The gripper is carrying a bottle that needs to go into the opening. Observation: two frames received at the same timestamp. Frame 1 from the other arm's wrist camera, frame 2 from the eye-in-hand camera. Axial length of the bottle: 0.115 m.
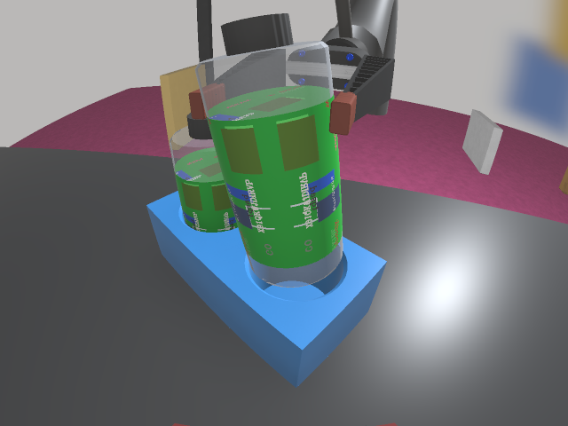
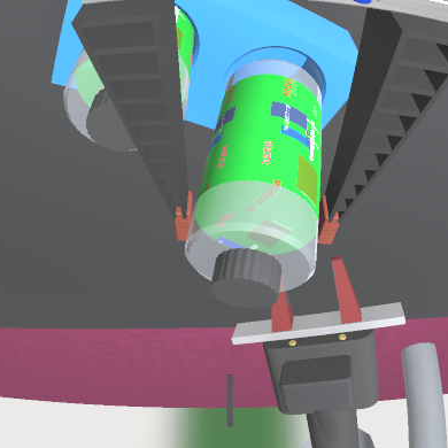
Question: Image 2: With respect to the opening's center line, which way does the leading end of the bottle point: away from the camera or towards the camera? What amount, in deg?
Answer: 1° towards
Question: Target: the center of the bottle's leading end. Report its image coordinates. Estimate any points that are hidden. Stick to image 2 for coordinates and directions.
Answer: (273, 96)
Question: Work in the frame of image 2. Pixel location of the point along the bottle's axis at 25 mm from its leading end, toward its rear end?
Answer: (269, 127)
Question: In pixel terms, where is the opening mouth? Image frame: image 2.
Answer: (273, 91)
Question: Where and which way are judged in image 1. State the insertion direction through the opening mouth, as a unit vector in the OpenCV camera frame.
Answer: [-0.02, 0.81, 0.59]
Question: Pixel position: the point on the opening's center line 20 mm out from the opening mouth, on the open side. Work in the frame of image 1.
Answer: (298, 232)
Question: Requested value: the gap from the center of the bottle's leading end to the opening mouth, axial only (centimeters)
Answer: 0.5
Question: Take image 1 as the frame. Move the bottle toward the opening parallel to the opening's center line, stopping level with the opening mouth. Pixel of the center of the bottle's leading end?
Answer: (295, 260)
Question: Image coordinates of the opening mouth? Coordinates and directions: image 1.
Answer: (296, 260)
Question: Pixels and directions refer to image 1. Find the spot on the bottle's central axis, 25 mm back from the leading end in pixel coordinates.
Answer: (289, 216)
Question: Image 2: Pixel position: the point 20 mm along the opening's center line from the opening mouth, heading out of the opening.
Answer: (277, 113)
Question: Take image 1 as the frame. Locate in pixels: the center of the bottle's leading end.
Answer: (295, 253)
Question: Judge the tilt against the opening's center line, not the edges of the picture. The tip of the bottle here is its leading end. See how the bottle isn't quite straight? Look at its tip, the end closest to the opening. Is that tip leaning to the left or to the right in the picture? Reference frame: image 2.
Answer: Right
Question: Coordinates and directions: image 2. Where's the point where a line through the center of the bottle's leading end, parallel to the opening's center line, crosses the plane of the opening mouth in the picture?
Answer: (272, 91)
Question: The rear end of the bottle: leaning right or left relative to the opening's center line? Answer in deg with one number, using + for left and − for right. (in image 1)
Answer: +10
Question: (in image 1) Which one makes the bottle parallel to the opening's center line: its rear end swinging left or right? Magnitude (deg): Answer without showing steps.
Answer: 10° right
